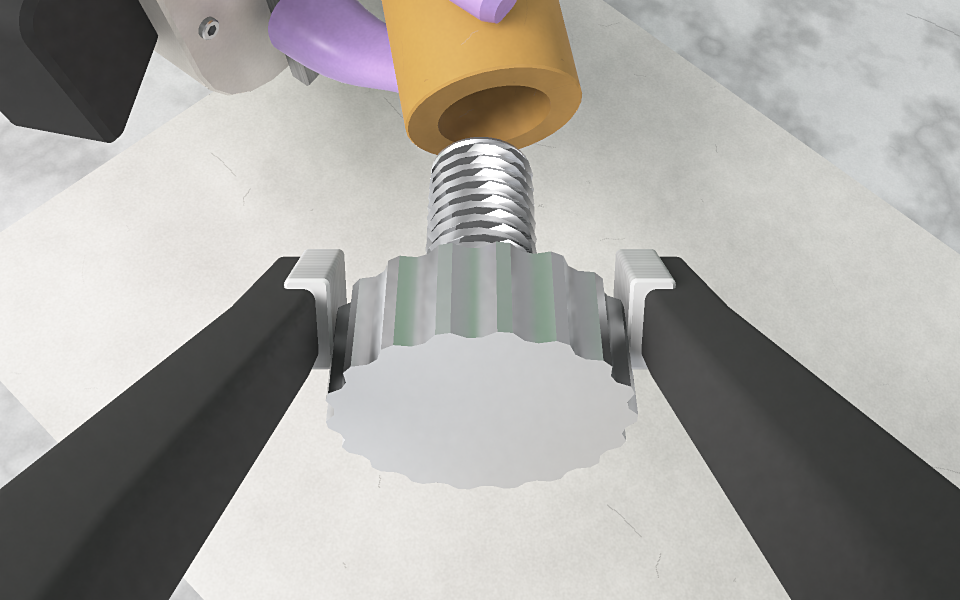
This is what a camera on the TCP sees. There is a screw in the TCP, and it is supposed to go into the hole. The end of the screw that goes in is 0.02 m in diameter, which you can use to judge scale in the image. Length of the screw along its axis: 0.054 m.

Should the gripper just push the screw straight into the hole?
Not yet. Swing the screw's rear end 8° to the right and 22° away from the viewer, pivoting on its tip. Shift the screw 4.7 mm to the right and 6.3 mm toward the viewer. Then slide it straight in.
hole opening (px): (494, 116)
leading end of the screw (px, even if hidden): (481, 172)
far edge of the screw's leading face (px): (485, 205)
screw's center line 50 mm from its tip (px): (481, 397)
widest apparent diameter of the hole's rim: 115 px
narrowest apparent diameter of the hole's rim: 54 px
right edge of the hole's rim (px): (550, 104)
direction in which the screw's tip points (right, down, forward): [0.00, -0.79, 0.61]
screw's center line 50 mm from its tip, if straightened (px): (534, 428)
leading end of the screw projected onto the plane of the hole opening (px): (473, 137)
